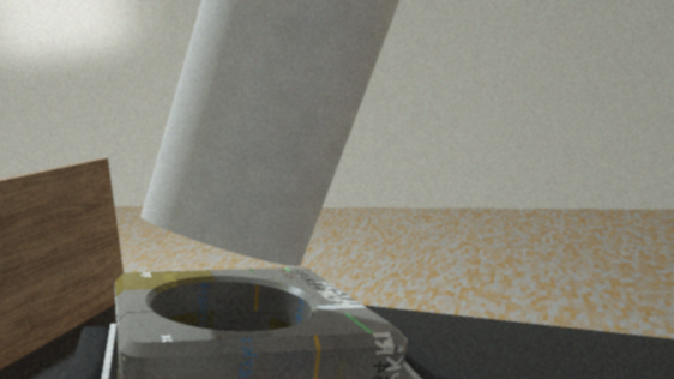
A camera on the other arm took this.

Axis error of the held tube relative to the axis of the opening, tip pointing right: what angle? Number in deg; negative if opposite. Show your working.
Tip at [220, 239]
30 mm back along its center line: [267, 95]
If it were straight, that would be at [226, 87]
The difference has a component of 41.8 px right
At about 5.15 px/mm, that's 41.8 / 5.15 = 8.1 mm
Its tail end leans asin(8.1 / 30) = 16° that way, so its tip points left
Final answer: -16

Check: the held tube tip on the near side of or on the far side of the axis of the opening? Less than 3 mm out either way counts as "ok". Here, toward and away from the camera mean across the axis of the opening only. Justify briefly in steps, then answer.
Tip at [220, 239], opening at [229, 299]
Gap along the axis ≈ 15.8 mm
Pushed straight in, it lands at [217, 308]
Its miss has a component of 9.4 px to the near side
Scale that way ≈ 1.41 px/mm
Offset = 9.4 / 1.41 = 6.7 mm
Final answer: near side

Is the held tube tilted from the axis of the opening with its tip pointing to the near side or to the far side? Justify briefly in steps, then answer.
If it were straight, the held tube would be seen about 78° from end-on
It's seen about 85° from end-on
Its tail end leans 85 - 78 = 7° to the far side, so its tip points to the near side
Final answer: near side
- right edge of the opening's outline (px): [311, 302]
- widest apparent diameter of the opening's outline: 162 px
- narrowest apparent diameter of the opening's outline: 51 px
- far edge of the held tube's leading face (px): [219, 231]
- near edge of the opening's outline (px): [229, 328]
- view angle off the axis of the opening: 72 degrees
